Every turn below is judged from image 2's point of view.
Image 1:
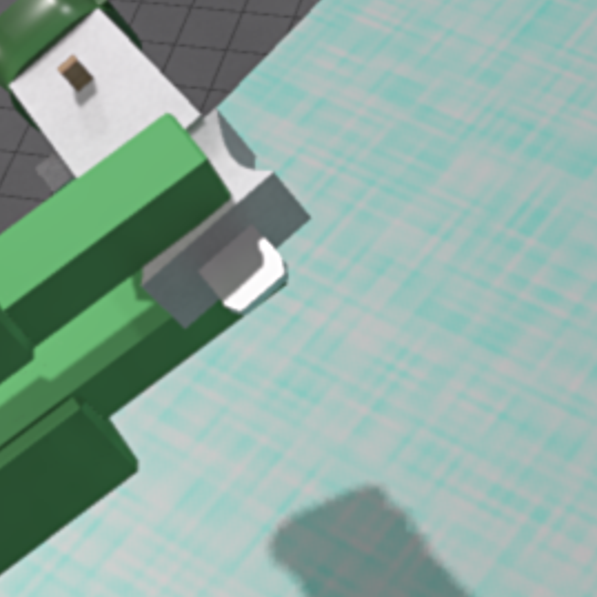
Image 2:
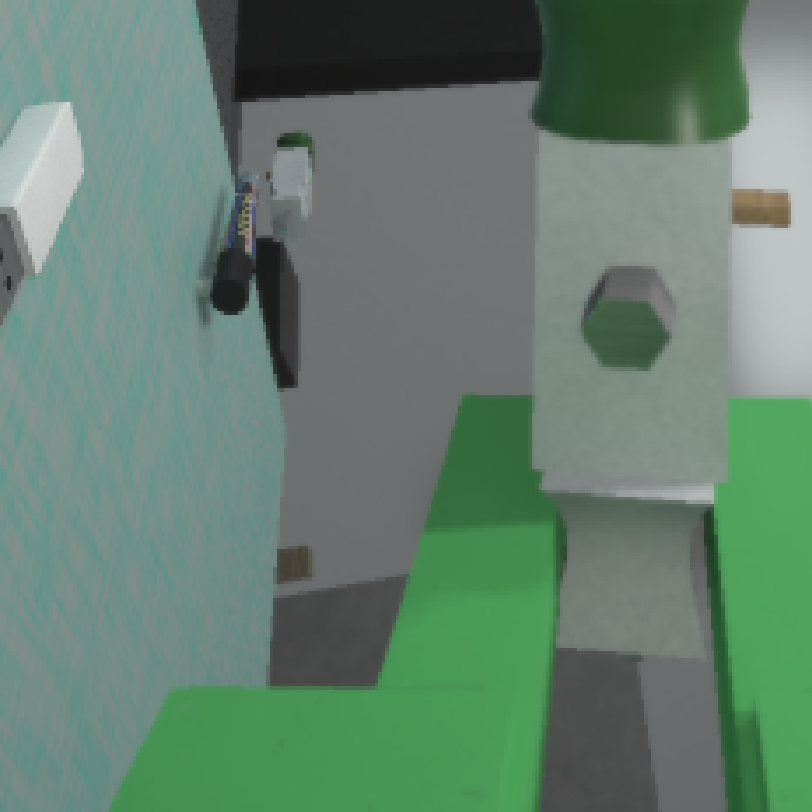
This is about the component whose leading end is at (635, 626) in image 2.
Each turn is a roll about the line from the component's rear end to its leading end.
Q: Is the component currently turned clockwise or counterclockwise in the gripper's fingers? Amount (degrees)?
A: Clockwise, 5°
